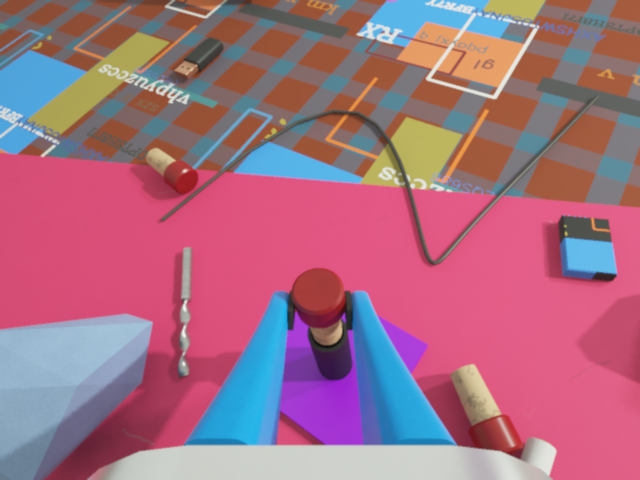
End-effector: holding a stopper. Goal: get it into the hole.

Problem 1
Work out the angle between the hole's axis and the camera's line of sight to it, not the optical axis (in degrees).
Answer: 23.0
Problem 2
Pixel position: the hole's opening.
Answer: (327, 332)
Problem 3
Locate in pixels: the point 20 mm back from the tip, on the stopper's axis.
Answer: (321, 308)
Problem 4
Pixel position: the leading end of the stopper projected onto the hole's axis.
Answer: (327, 331)
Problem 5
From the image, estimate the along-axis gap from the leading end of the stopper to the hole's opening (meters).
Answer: 0.001
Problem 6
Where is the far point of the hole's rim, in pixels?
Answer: (323, 317)
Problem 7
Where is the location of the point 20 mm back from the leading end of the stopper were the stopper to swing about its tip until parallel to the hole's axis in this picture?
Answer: (321, 308)
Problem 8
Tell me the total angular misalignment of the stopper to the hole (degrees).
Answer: 0.1
